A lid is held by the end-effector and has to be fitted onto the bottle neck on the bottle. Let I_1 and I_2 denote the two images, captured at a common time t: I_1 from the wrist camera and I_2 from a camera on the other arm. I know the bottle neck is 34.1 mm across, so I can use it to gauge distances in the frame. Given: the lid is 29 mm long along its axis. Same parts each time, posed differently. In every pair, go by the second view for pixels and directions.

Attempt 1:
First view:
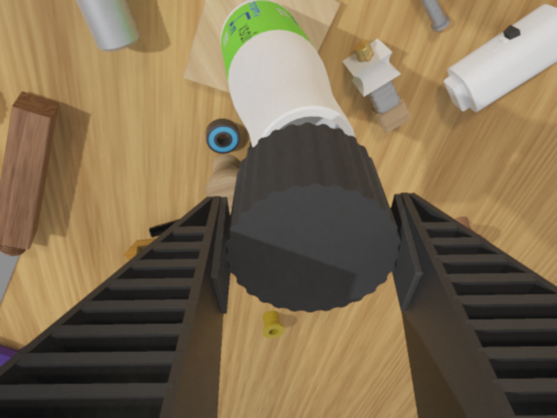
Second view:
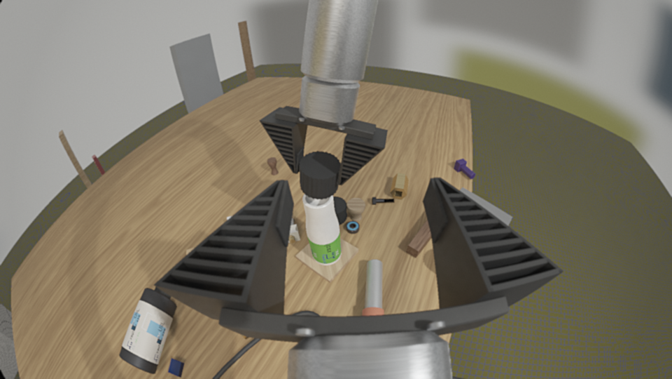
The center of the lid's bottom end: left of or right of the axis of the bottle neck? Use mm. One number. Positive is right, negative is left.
4

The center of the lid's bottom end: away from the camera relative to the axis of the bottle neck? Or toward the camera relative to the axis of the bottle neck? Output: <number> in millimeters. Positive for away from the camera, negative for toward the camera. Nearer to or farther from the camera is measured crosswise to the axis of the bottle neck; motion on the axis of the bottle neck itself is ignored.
-5

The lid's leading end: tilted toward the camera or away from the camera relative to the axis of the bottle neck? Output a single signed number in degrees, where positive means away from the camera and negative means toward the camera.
8

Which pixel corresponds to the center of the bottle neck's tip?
x=317, y=197

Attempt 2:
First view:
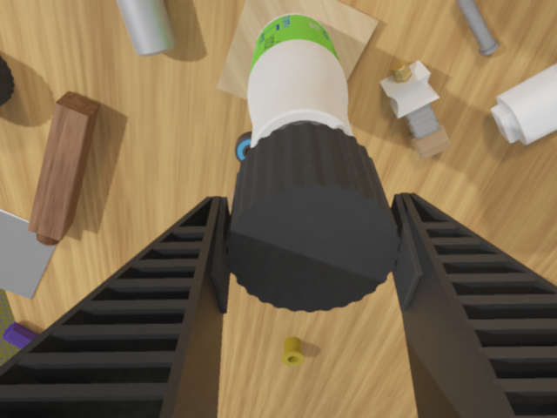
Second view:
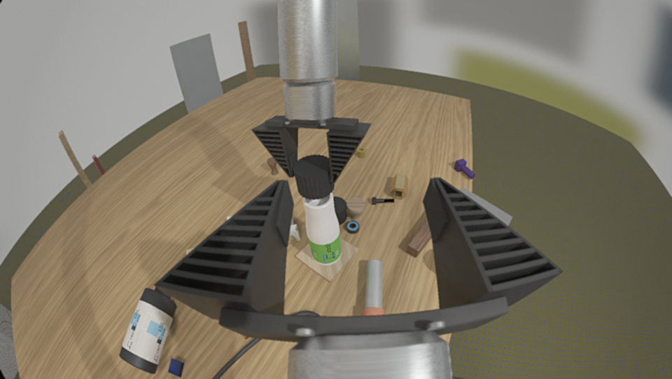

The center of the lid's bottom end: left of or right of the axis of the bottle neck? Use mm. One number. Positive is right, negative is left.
0

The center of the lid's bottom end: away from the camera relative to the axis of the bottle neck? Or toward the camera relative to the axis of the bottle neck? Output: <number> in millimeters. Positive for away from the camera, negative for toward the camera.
0

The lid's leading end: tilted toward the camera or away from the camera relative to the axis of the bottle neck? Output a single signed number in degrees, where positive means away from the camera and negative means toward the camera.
0

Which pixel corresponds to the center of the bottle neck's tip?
x=317, y=197

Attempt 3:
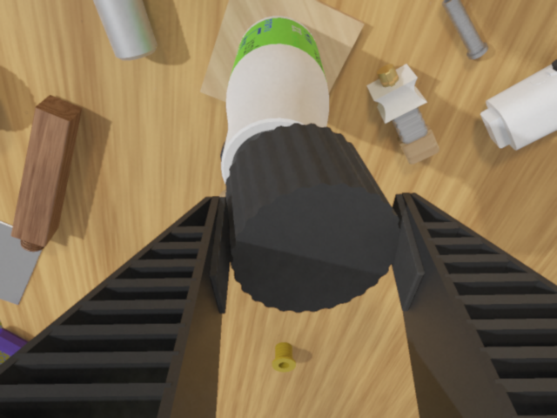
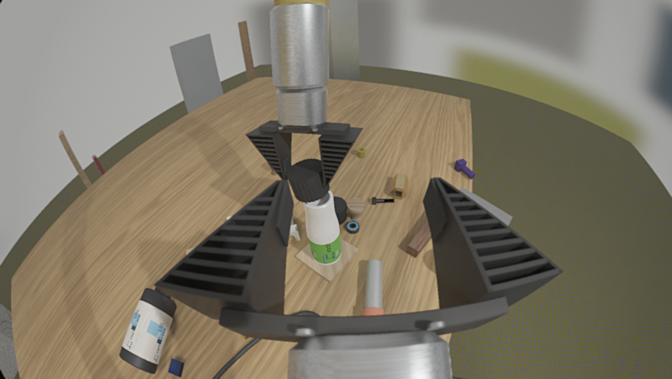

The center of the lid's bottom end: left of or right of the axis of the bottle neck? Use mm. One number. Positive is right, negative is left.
-5

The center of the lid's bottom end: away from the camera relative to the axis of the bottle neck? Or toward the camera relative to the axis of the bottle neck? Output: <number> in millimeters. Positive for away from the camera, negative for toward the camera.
2

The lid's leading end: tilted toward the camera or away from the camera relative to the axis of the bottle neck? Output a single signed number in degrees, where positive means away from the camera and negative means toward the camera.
-4

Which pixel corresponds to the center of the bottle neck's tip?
x=317, y=197
